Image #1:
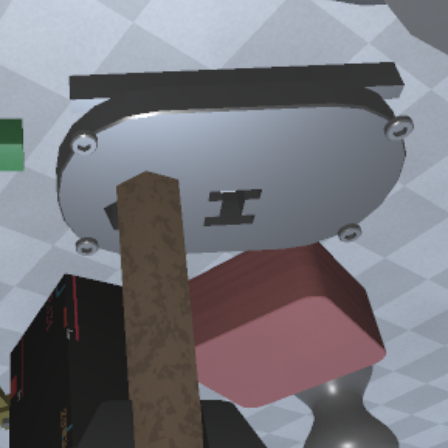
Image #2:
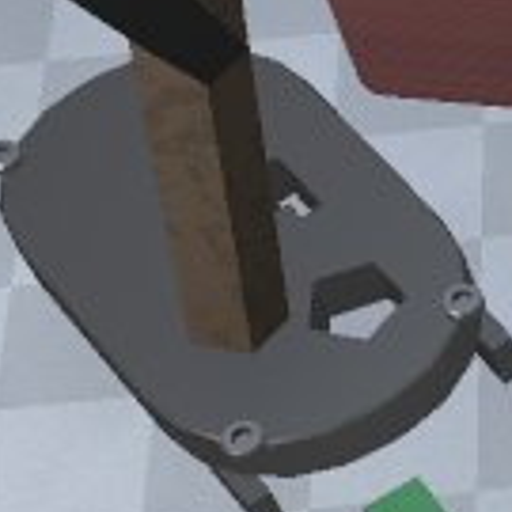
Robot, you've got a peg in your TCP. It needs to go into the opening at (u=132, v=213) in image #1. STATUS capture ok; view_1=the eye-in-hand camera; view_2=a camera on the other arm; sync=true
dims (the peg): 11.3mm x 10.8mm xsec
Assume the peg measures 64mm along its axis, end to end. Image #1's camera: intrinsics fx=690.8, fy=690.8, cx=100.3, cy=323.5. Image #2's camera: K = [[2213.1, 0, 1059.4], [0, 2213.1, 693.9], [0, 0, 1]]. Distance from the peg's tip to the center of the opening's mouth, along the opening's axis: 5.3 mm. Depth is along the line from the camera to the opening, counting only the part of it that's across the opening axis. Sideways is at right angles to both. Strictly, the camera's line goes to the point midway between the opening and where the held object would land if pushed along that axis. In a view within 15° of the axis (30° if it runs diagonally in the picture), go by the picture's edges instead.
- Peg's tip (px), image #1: (147, 187)
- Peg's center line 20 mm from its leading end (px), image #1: (155, 288)
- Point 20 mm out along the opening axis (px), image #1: (141, 293)
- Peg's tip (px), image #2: (234, 320)
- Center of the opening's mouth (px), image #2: (353, 301)
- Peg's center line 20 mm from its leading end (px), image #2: (209, 180)
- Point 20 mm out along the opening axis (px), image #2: (298, 181)
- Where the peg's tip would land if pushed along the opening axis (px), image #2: (250, 349)
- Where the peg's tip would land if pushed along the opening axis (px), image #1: (144, 167)
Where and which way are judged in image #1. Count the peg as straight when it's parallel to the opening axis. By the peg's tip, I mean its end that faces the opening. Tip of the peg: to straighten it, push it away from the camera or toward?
Away
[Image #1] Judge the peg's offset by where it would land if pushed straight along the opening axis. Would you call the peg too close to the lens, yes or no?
Yes
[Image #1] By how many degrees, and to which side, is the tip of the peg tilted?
3° to the right
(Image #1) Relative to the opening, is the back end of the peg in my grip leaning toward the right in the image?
No
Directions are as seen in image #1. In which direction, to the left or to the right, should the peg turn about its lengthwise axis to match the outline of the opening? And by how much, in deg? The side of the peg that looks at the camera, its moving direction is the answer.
7° right
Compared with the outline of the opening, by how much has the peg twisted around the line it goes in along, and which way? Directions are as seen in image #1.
Anticlockwise, 7°.
